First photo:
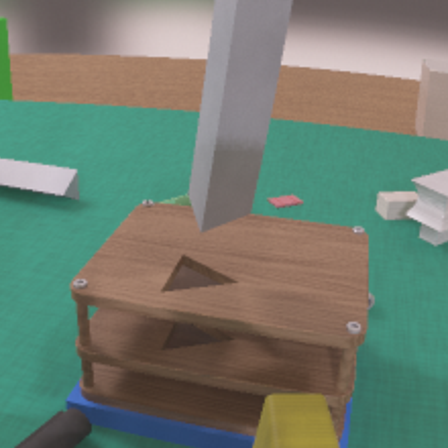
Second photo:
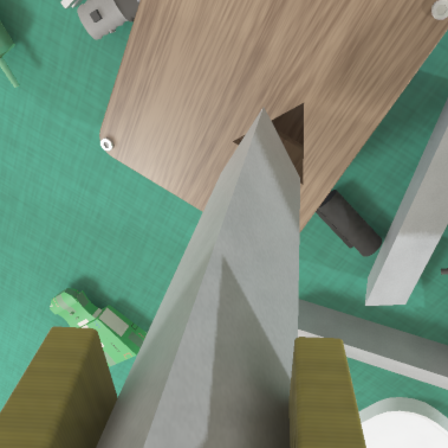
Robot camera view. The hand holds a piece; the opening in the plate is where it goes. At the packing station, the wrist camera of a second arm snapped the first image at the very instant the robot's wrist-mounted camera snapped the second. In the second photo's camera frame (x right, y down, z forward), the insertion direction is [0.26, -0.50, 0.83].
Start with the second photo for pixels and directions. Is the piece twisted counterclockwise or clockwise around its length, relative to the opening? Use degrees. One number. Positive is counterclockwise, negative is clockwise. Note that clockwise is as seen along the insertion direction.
25.9
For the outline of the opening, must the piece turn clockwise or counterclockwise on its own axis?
clockwise
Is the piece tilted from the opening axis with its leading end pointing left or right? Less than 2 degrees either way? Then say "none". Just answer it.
left
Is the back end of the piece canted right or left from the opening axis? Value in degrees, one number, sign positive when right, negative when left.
10.2
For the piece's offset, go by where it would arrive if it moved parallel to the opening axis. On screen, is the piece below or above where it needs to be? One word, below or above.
above
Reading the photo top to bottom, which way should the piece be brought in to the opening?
Toward the bottom
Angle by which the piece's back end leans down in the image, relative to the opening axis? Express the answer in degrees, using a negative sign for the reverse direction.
-4.2
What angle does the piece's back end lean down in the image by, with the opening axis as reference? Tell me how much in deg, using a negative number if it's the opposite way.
-4.2
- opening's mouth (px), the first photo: (194, 275)
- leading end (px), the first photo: (213, 213)
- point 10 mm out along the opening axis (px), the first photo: (194, 254)
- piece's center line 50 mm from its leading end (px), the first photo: (232, 97)
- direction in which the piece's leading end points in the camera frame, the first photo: [-0.08, 0.80, 0.59]
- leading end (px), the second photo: (261, 153)
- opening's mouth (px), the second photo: (279, 144)
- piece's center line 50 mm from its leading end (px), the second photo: (244, 220)
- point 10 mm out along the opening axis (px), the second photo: (273, 153)
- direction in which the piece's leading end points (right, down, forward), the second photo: [0.09, -0.45, 0.89]
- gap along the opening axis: 0.0282 m
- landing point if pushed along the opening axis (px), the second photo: (280, 126)
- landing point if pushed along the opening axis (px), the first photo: (211, 274)
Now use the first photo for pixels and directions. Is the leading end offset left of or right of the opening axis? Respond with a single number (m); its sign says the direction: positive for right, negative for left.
0.0070
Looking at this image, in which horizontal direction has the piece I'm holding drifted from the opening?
To the right.
